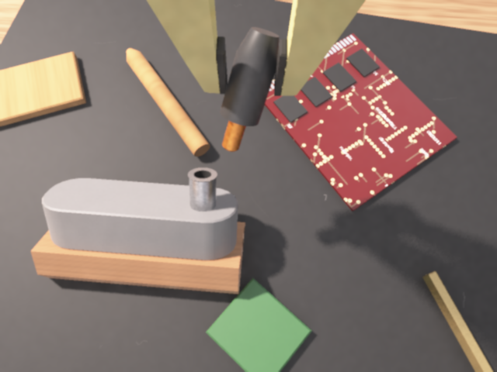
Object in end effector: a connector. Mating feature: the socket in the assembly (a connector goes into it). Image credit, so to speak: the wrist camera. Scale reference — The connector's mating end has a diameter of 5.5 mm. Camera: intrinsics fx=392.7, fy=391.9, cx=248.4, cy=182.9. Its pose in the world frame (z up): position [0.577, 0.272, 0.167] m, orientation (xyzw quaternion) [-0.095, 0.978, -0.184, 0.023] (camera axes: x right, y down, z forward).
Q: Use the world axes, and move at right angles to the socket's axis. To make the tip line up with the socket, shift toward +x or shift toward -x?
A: +x
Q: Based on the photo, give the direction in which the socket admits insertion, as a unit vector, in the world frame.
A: [-0.07, 0.62, -0.78]
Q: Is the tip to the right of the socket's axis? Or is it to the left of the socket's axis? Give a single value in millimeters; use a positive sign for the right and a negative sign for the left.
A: +9
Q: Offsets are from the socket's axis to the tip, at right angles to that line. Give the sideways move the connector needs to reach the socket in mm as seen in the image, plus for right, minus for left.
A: -9 mm
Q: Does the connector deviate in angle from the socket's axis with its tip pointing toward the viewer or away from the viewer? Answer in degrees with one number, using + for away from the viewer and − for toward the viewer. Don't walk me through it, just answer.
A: +2.0
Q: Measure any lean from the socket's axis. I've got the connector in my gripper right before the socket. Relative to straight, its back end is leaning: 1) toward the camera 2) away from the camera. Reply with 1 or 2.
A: 1
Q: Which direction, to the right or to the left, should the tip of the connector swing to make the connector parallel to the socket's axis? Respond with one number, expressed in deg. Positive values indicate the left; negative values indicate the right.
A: -14.0
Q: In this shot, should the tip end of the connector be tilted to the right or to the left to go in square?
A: It should be tilted to the right.
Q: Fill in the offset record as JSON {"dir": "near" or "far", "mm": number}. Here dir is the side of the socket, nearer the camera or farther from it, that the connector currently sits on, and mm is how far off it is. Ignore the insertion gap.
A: {"dir": "near", "mm": 4}
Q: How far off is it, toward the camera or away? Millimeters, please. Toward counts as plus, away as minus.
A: +4 mm
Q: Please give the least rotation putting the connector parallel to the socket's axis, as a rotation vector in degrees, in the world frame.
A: [-1, 11, 9]
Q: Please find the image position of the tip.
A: (229, 148)
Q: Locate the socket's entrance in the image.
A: (202, 174)
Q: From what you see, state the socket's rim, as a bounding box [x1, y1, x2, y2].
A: [193, 170, 211, 178]
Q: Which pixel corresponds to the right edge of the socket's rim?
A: (211, 174)
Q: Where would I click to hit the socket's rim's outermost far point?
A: (202, 170)
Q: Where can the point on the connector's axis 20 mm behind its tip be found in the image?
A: (248, 88)
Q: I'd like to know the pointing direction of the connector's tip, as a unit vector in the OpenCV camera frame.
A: [-0.29, 0.82, 0.49]
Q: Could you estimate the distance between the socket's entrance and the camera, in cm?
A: 13.3 cm
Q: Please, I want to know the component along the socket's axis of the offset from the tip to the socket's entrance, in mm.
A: 12
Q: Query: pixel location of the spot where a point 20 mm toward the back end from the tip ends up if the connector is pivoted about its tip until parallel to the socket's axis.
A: (231, 85)
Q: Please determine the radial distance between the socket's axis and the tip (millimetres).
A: 10
